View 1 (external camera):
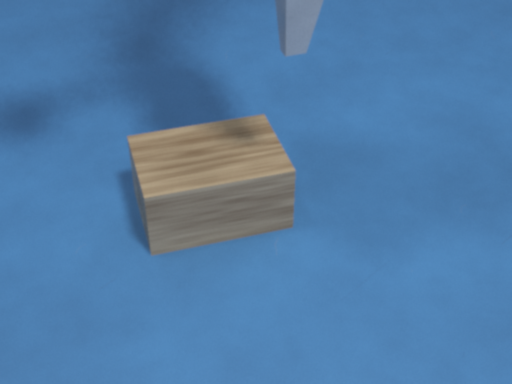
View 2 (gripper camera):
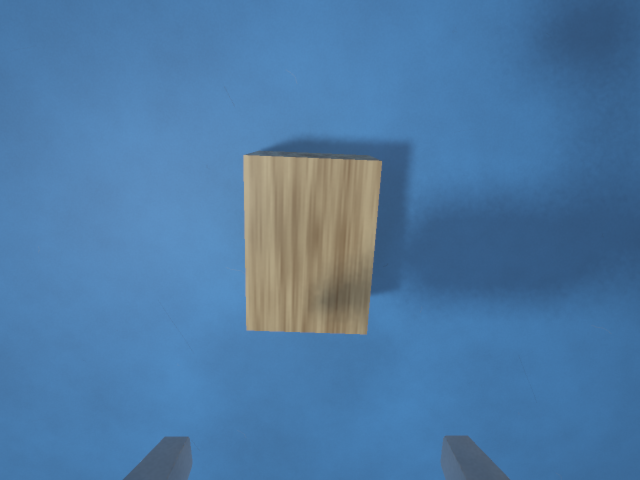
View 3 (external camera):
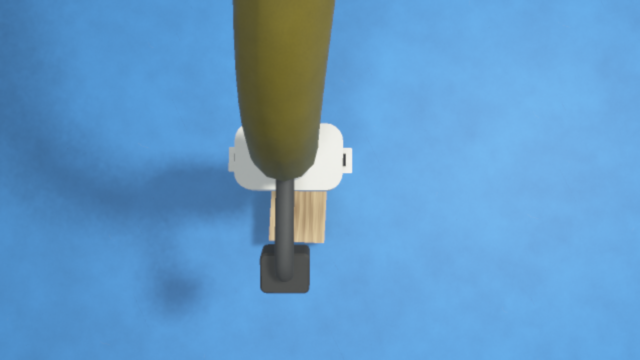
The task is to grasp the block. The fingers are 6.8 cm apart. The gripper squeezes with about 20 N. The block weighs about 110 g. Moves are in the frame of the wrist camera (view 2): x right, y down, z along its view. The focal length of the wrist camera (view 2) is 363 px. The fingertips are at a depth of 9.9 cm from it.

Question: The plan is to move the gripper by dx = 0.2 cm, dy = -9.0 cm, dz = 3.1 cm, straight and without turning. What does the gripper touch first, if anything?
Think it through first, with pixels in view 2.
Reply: Path of the gripper's tip: (316, 449) to (322, 146)
Height above the table: 11.2 cm to 5.6 cm
Nothing is in the way.
Answer: Nothing
